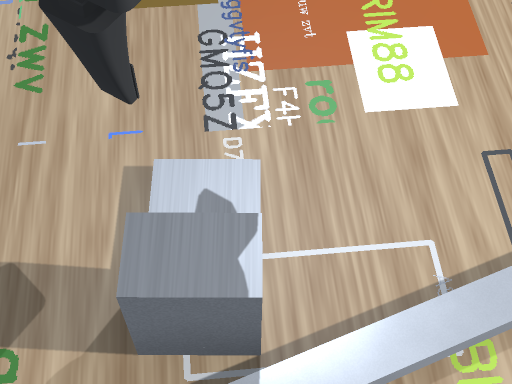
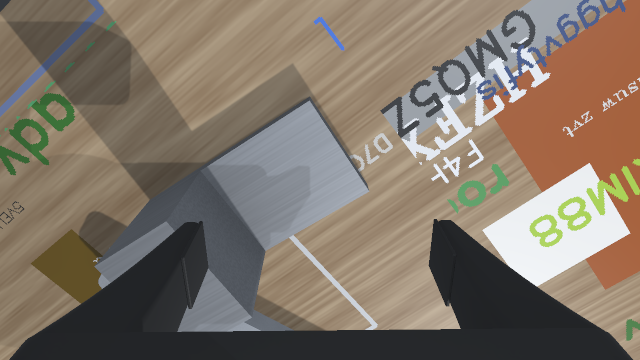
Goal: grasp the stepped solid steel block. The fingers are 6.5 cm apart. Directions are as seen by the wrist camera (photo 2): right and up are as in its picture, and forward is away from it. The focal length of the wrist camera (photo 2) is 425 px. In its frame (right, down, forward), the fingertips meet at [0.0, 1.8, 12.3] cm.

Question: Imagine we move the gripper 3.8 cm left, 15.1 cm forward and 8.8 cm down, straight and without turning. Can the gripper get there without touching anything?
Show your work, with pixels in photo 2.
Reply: Path of the gripper's tip: [318, 243] to [260, 344]
Height above the table: 10.5 cm to 0.0 cm
After 7.1 cm, a finger hits the stepped solid steel block at [208, 319].
Answer: No

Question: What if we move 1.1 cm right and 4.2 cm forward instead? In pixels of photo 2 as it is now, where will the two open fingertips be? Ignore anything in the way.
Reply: [262, 228] and [430, 226]

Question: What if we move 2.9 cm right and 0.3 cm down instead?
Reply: [306, 253] and [531, 251]
